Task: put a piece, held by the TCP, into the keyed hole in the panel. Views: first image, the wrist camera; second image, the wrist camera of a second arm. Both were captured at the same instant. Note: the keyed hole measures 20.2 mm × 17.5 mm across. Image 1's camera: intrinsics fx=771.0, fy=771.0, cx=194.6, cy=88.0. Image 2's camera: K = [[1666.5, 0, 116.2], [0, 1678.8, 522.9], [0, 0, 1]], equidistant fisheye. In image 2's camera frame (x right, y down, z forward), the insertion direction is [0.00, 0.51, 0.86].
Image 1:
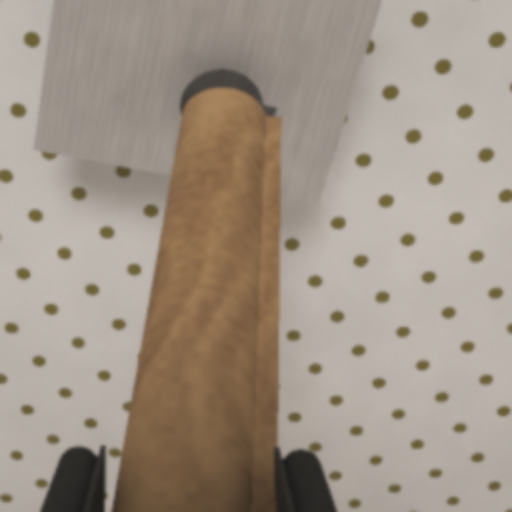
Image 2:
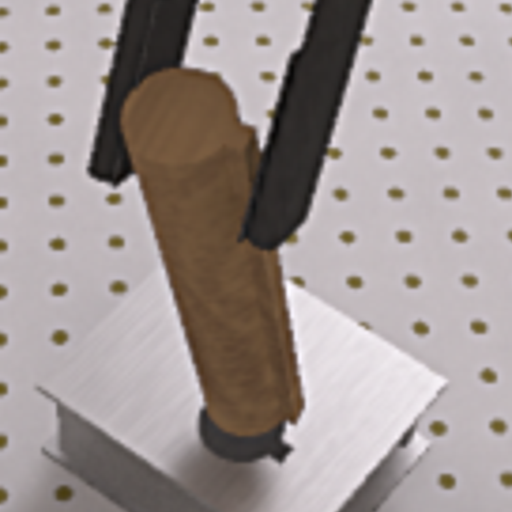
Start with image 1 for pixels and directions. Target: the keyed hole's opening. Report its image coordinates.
[221, 107]
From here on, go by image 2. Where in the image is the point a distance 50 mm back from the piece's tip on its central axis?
[217, 266]
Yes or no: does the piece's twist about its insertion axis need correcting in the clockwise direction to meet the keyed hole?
Yes
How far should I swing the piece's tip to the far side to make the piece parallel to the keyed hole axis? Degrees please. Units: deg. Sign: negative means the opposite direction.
-11
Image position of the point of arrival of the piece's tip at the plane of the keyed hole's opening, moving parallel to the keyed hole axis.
[245, 422]
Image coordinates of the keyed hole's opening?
[241, 425]
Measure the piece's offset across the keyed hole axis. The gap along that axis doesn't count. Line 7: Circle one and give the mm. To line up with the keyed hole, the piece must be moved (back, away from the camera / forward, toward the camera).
Forward, toward the camera, 0.8 mm
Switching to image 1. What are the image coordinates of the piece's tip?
[224, 122]
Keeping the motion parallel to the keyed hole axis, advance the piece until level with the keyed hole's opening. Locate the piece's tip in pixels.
[223, 103]
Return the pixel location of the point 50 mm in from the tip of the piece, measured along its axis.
[201, 335]
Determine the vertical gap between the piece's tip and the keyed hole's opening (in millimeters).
9.1 mm
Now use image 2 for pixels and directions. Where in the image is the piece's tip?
[248, 395]
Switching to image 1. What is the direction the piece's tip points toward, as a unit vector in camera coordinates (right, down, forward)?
[0.10, -0.59, 0.80]
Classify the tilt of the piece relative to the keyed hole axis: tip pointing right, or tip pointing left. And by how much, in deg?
Right, 5 degrees
